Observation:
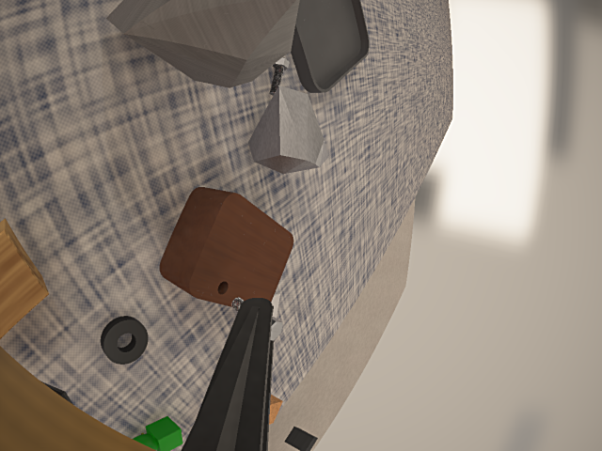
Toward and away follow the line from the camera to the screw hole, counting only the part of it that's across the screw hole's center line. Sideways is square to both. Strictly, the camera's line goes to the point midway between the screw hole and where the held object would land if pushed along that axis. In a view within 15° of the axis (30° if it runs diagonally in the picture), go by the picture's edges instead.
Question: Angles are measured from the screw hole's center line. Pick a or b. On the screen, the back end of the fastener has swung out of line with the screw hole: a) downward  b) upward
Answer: a
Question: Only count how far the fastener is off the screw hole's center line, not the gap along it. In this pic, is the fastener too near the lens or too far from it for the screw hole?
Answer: Too near
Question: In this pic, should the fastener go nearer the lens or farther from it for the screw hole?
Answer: Farther
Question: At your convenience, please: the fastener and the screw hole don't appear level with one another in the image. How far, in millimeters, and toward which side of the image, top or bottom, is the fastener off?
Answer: Toward the bottom, 3.6 mm
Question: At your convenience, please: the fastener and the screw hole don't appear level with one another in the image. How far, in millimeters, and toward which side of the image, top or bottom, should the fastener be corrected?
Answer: Toward the top, 3.6 mm
